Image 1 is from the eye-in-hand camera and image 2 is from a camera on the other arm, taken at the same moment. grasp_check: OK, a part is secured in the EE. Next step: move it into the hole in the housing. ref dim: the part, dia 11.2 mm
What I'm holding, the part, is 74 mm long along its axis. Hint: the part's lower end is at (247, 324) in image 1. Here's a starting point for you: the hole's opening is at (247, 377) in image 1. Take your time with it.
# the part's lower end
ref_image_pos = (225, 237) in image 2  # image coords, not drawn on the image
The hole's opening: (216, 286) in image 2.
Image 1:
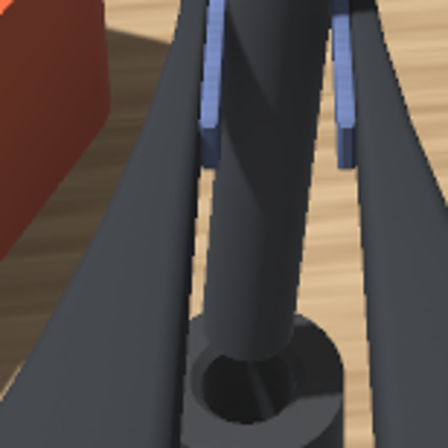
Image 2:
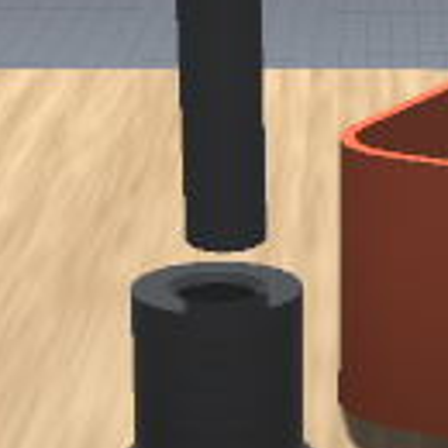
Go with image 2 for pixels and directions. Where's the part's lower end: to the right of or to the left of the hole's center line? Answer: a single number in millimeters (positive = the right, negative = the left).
+1.4
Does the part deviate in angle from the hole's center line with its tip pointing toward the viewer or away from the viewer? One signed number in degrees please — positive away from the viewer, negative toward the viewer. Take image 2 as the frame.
+5.4
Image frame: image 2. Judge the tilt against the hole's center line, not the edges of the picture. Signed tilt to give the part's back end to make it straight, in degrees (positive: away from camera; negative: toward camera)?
+5.4°
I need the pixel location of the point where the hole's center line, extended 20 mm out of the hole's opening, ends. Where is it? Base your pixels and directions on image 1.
(244, 251)
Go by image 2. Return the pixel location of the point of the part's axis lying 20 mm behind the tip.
(221, 96)
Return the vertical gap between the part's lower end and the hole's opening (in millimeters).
7.2
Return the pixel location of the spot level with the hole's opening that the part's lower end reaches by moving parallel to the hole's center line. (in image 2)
(226, 287)
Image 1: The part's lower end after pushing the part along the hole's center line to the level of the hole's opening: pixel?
(248, 367)
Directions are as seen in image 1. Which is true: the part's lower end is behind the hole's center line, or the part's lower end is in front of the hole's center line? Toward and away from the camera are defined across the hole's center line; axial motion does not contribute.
Behind
